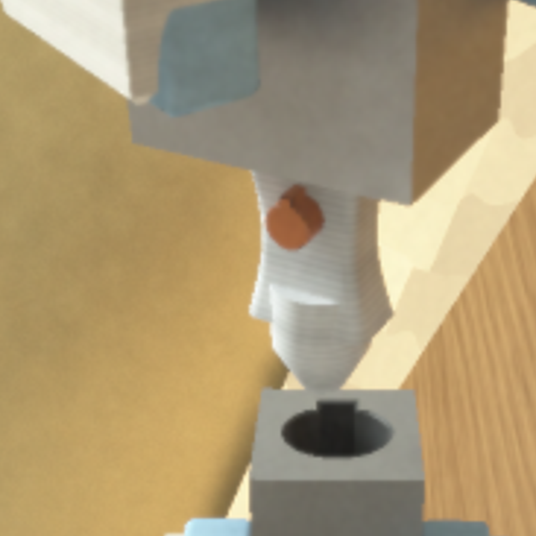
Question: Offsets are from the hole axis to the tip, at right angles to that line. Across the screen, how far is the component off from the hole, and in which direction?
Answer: 1.2 mm to the left

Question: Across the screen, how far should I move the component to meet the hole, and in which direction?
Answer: 1.2 mm to the right

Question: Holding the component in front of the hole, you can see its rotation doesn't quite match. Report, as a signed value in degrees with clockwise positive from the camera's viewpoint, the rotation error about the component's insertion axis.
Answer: +28 degrees

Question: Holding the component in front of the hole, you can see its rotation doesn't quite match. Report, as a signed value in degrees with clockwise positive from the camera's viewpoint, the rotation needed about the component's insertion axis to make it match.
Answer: -28 degrees

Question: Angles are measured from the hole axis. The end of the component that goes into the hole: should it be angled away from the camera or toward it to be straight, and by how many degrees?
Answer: Toward the camera, 10°

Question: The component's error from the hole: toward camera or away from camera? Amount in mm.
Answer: Toward camera, 2.2 mm.
